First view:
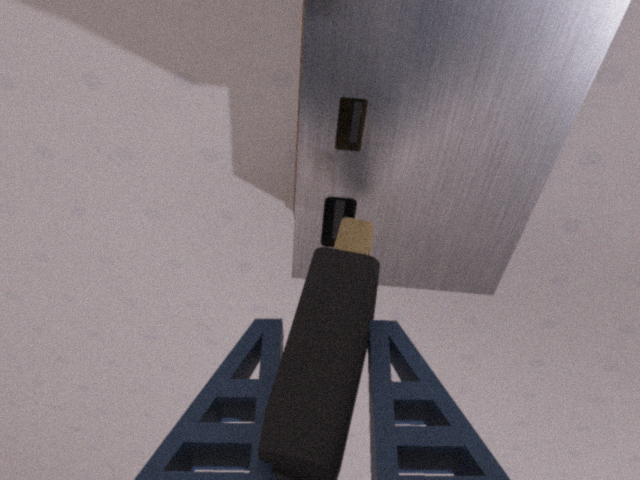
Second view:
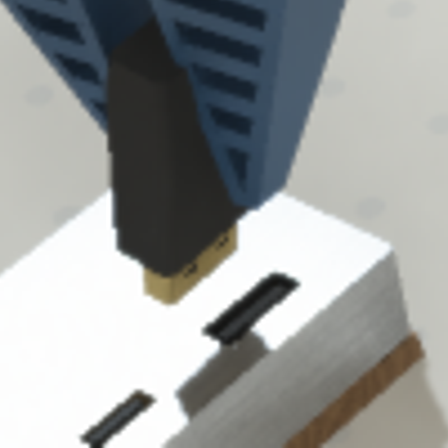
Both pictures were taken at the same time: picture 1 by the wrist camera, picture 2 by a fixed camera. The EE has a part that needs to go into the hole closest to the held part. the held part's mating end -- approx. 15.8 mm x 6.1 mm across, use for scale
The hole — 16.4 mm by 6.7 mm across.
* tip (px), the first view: (356, 244)
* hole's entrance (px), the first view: (338, 223)
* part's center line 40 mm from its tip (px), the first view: (306, 437)
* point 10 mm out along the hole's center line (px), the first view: (335, 260)
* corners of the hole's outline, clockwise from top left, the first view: (325, 195), (357, 198), (350, 248), (320, 246)
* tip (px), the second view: (191, 270)
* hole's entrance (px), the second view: (251, 307)
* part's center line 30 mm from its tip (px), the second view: (185, 121)
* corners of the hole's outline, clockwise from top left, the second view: (196, 332), (274, 267), (306, 282), (228, 348)
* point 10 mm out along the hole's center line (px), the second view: (240, 256)
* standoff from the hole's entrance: 10.5 mm
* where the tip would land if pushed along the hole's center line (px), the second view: (204, 324)
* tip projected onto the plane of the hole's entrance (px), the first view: (357, 204)

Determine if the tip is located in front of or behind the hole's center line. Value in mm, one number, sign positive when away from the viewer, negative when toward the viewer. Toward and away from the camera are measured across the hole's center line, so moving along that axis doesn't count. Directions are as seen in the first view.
-6.2

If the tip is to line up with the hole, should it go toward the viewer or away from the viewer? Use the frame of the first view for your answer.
away

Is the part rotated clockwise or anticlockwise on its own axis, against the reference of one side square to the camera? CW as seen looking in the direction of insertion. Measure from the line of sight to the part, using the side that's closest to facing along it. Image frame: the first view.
anticlockwise

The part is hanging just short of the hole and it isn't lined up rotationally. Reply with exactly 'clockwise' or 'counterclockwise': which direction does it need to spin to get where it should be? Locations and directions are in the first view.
clockwise

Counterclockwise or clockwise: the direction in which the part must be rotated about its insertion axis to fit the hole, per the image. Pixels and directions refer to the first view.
clockwise

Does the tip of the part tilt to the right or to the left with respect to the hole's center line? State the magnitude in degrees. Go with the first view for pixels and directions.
right, 9.9°

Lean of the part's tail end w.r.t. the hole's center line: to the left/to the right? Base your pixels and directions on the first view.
left
